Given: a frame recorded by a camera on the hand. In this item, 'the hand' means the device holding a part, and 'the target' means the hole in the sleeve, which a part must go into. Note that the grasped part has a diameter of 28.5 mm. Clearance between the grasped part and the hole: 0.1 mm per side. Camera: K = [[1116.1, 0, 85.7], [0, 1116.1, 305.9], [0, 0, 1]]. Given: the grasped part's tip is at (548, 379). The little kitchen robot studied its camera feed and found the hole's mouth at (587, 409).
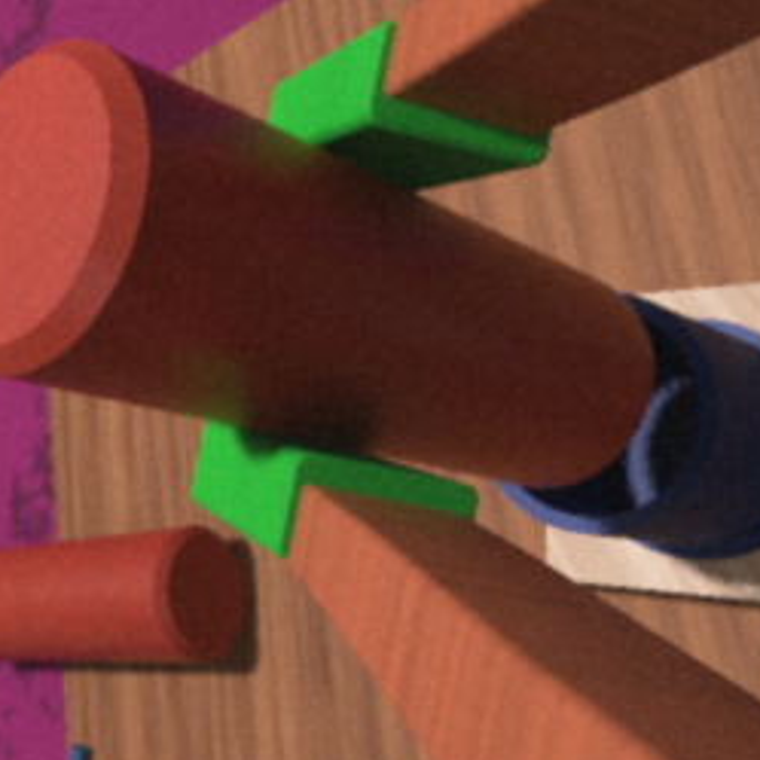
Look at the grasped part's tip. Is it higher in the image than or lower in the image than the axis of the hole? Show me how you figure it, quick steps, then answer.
Leading end at (548, 379), hole at (587, 409)
Gap along the axis ≈ 10.4 mm
Pushed straight in, it lands at (586, 390)
Its miss has a component of 18.7 px toward the top of the picture
Scale that way ≈ 7.38 px/mm
Offset = 18.7 / 7.38 = 2.5 mm
=> Higher
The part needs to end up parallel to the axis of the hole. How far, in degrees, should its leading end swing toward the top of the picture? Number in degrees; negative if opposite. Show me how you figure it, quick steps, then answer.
Leading end at (548, 379)
50 mm back along its center line: (304, 298)
If it were straight, that would be at (304, 309)
The difference has a component of 11.5 px toward the top of the picture
At about 9.82 px/mm, that's 11.5 / 9.82 = 1.2 mm
Its back end leans asin(1.2 / 50) = 1° that way, so its leading end points toward the bottom of the picture
=> 1
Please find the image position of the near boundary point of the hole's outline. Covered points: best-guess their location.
(695, 440)
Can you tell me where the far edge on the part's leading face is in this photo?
(467, 357)
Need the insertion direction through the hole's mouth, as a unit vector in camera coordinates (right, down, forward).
[0.76, 0.18, 0.63]
